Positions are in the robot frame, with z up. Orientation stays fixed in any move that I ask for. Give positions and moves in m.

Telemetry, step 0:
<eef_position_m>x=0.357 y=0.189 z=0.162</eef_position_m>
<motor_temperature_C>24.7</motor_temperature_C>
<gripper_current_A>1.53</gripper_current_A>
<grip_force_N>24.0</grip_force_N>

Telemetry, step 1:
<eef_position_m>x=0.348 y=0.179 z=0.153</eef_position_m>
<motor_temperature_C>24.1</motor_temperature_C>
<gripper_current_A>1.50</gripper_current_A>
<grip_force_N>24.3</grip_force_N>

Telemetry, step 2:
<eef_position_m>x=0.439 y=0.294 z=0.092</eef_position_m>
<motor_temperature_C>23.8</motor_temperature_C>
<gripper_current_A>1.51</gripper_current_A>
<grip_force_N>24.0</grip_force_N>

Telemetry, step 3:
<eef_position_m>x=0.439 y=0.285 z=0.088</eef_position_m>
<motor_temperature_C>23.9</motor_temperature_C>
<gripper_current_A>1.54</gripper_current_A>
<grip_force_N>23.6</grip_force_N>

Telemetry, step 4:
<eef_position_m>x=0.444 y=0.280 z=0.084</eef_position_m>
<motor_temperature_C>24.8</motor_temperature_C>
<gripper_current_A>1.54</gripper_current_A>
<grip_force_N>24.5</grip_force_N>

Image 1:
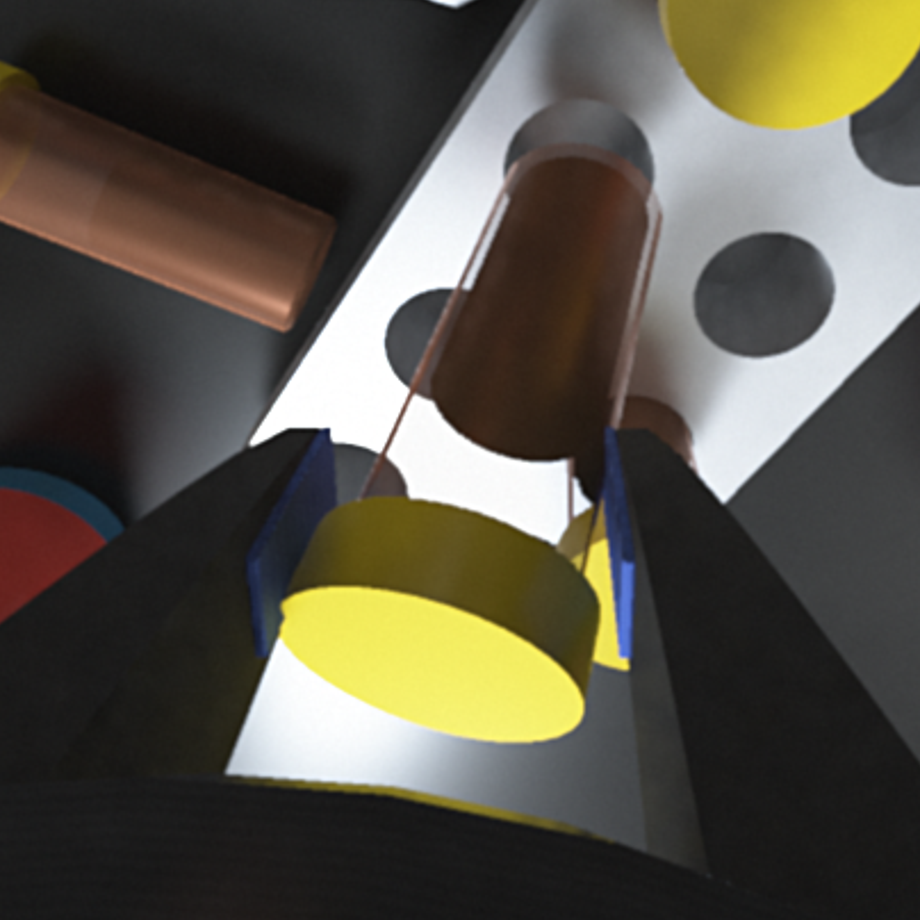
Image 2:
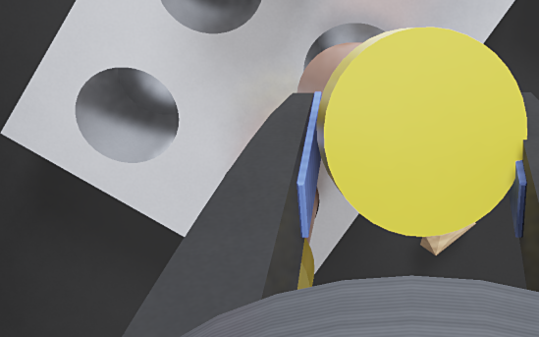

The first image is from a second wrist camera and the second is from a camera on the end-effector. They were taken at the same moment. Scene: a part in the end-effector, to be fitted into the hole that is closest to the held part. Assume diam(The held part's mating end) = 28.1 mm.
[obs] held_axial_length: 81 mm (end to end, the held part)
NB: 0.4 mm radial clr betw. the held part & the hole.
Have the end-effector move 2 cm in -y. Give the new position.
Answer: x=0.444 y=0.260 z=0.084
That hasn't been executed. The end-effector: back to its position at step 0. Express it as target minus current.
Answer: x=-0.087 y=-0.091 z=0.078
